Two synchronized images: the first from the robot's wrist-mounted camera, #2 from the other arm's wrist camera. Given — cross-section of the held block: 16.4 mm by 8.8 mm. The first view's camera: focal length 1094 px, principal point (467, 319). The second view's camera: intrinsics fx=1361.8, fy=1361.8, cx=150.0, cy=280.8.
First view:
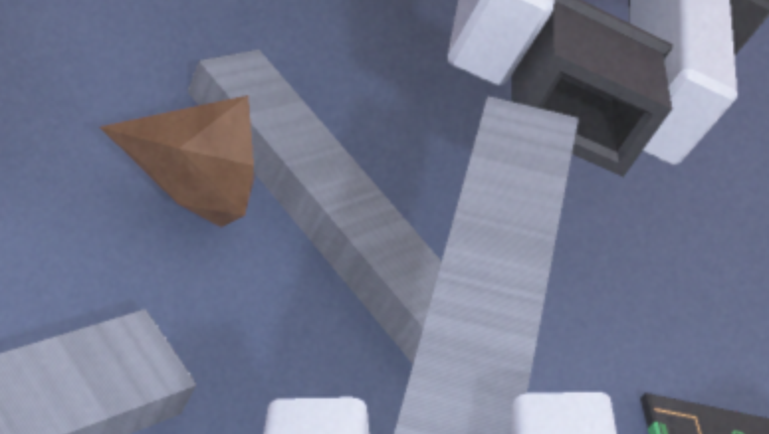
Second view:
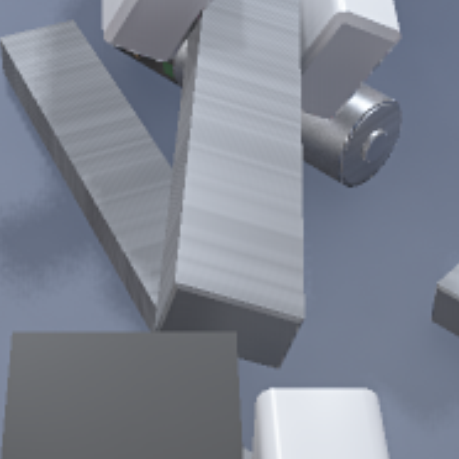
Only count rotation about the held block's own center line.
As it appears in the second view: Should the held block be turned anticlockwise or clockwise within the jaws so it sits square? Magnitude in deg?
9 deg clockwise

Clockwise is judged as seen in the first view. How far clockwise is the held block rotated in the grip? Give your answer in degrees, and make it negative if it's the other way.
9

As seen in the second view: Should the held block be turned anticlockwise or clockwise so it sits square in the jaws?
clockwise

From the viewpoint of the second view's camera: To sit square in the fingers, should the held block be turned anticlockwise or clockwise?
clockwise
